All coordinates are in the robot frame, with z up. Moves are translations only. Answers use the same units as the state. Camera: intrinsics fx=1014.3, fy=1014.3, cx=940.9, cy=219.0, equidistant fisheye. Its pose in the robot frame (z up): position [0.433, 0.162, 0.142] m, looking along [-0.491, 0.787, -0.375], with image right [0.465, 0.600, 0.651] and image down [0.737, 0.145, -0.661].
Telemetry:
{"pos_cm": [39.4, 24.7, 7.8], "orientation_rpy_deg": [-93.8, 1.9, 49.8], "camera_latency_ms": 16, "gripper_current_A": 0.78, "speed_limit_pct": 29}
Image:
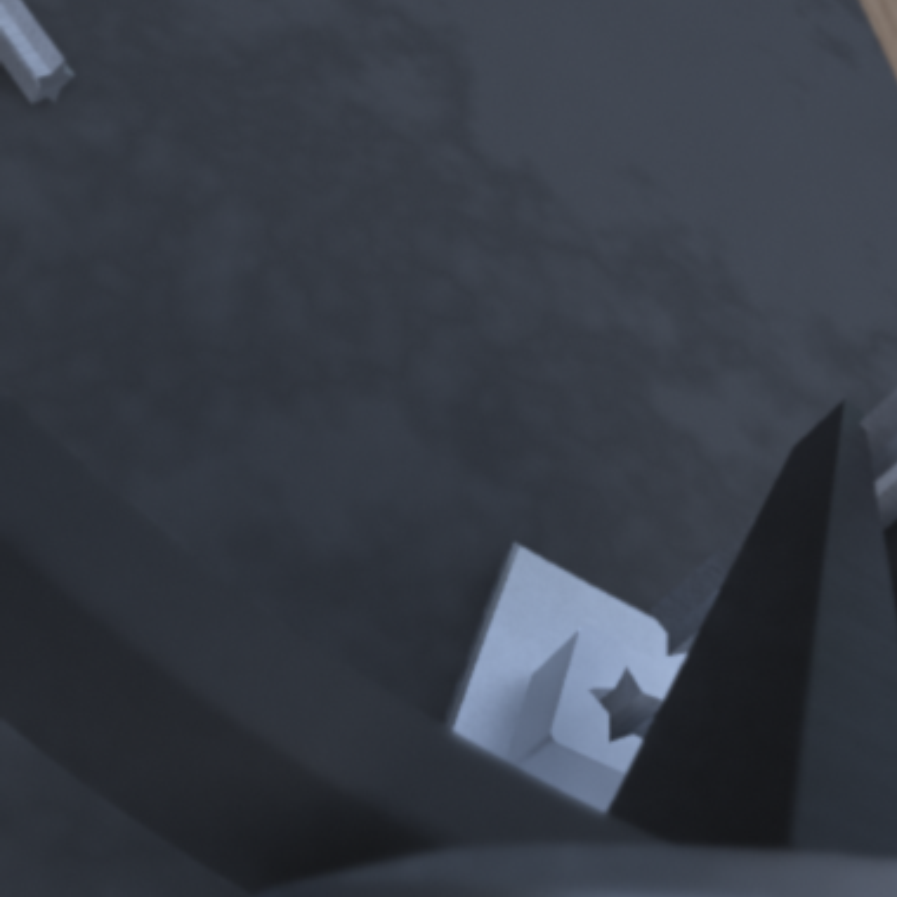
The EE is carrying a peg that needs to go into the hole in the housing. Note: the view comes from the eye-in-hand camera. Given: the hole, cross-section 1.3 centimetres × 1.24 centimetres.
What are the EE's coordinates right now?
[39.4, 24.7, 7.8]
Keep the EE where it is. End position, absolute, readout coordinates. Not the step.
[39.4, 24.7, 7.8]
